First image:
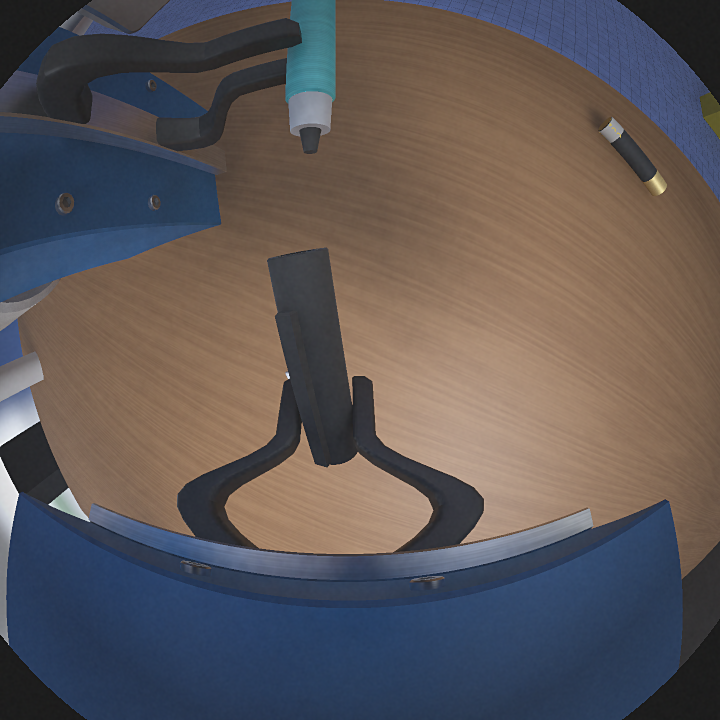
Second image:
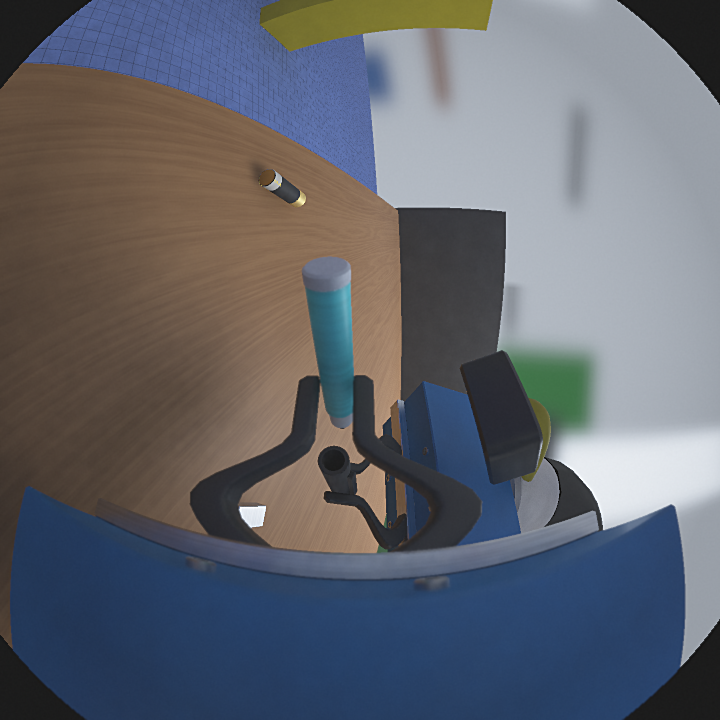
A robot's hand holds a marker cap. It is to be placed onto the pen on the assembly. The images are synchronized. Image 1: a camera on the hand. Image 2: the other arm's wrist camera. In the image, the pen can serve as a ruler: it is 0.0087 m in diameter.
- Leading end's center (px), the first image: (297, 252)
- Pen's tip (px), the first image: (310, 152)
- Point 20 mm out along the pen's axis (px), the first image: (313, 247)
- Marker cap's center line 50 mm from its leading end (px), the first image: (333, 434)
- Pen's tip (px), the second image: (342, 426)
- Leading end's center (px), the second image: (333, 460)
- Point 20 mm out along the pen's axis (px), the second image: (345, 450)
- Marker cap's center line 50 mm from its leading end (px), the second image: (341, 486)
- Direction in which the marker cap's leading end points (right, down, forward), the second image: [-0.03, -0.62, -0.78]
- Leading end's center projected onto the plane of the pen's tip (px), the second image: (328, 435)
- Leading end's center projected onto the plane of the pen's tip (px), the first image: (294, 160)
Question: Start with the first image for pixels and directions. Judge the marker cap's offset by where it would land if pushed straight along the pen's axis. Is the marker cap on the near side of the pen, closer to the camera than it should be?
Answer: No
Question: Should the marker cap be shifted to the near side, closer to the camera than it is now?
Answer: Yes
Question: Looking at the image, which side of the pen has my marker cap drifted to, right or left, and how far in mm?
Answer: Left, 3.3 mm
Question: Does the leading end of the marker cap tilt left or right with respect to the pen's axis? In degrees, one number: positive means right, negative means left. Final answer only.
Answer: -6
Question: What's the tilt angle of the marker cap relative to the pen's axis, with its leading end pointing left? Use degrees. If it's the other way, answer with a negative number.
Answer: 6
